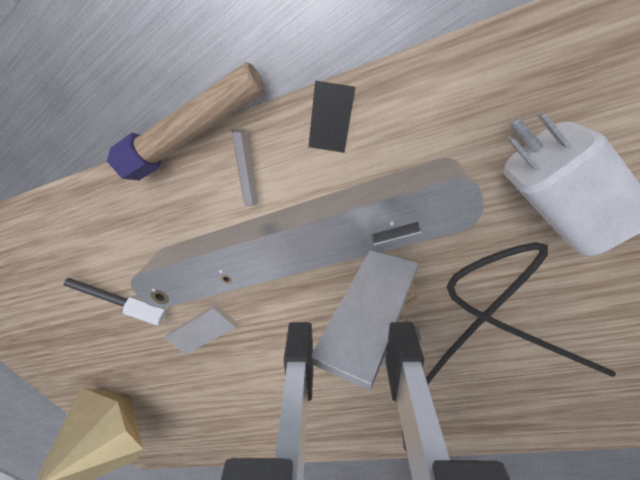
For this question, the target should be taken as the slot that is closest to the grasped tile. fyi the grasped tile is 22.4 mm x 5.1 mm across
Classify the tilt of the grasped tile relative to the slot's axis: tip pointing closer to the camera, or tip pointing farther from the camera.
closer

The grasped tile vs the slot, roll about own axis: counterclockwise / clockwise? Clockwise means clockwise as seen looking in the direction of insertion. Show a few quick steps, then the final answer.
Across its tip, its midline runs from (369, 253) to (417, 267)
Matched to the slot, that would run from (371, 260) to (417, 260)
So it's rolled about 20° clockwise
Answer: clockwise

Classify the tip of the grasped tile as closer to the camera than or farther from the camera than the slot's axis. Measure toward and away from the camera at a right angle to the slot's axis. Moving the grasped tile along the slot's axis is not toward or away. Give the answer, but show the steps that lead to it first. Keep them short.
Tip at (393, 260), slot at (395, 233)
Gap along the axis ≈ 11.6 mm
Pushed straight in, it lands at (391, 246)
Its miss has a component of 12.2 px farther from the camera
Scale that way ≈ 1.74 px/mm
Offset = 12.2 / 1.74 = 7.0 mm
Answer: farther

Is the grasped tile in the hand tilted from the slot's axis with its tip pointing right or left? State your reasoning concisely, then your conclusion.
Tip at (393, 260)
50 mm back along its center line: (350, 350)
If it were straight, that would be at (405, 349)
The difference has a component of 55.9 px left
At about 2.93 px/mm, that's 55.9 / 2.93 = 19.1 mm
Its back end leans asin(19.1 / 50) = 22° that way, so its tip points right
Answer: right
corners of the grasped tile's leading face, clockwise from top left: (370, 250), (418, 263), (416, 271), (369, 257)
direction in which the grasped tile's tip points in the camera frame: [0.45, -0.60, 0.66]
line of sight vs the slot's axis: 31 degrees
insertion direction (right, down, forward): [0.11, -0.53, 0.84]
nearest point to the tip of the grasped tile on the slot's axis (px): (397, 246)
